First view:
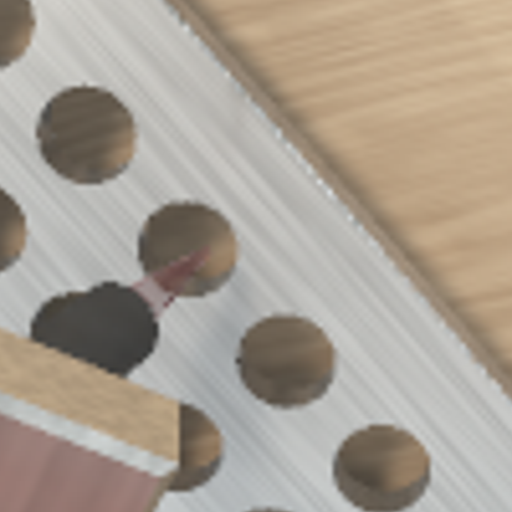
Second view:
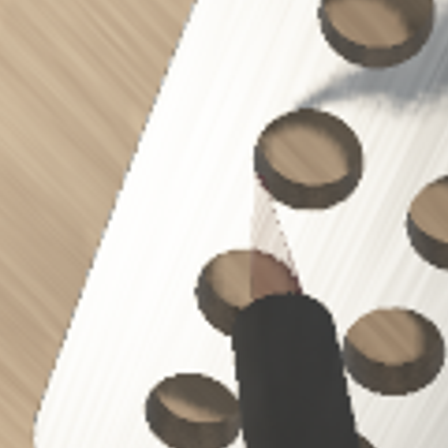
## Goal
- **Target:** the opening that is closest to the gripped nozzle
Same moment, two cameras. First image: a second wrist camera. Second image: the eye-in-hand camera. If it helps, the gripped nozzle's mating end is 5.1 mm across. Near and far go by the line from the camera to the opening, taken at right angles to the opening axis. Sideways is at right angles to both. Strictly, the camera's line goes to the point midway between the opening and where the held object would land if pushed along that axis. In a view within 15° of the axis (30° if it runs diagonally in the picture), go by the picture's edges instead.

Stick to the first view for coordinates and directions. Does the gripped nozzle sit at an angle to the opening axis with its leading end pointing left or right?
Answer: right
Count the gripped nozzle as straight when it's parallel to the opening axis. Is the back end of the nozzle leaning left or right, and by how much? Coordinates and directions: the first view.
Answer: Left, 12.9°
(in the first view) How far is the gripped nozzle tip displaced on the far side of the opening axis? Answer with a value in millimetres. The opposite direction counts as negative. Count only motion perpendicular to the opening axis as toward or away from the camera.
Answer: -3.9
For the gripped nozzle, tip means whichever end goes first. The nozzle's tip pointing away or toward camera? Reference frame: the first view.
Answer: toward
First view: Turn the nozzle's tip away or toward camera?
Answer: away
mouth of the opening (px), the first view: [187, 249]
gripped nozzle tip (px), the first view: [207, 250]
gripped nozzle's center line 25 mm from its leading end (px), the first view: [97, 340]
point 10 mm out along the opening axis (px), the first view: [173, 277]
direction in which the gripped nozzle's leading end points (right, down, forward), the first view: [0.43, -0.31, 0.84]
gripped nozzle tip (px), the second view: [259, 178]
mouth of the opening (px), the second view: [308, 161]
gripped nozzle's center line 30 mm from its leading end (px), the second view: [296, 413]
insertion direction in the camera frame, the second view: [0.00, -0.41, 0.91]
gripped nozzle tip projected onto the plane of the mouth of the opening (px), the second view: [268, 142]
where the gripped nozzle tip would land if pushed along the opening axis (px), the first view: [218, 227]
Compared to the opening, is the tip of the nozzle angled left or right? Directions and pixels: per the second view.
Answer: Left.
